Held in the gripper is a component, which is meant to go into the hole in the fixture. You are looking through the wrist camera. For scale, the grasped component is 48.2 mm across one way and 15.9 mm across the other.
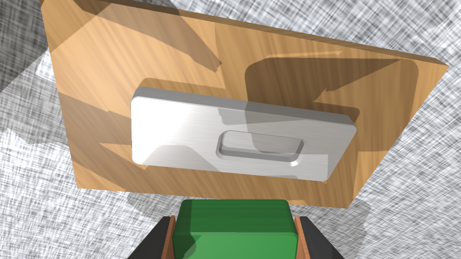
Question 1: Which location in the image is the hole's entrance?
[262, 149]

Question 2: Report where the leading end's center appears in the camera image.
[234, 212]

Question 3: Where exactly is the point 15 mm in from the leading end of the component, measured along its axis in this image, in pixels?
[234, 237]

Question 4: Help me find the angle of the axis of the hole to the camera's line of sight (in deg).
42

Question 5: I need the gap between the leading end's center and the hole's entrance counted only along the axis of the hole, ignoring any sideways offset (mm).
48

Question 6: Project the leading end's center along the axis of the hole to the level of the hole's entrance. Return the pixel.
[228, 145]

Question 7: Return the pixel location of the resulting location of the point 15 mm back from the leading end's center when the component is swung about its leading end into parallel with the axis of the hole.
[237, 243]

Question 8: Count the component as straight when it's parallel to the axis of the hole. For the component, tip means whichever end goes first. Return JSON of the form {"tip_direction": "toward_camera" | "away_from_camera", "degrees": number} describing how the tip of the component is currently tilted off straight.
{"tip_direction": "away_from_camera", "degrees": 15}

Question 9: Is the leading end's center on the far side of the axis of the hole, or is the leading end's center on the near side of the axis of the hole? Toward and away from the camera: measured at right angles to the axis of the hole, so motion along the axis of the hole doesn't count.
Near side

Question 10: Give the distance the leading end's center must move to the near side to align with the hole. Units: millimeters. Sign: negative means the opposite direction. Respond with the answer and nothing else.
-8

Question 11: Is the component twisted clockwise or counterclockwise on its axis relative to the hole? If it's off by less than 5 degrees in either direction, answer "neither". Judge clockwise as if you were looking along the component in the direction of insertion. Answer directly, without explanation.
Counterclockwise

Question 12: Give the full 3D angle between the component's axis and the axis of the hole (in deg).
15
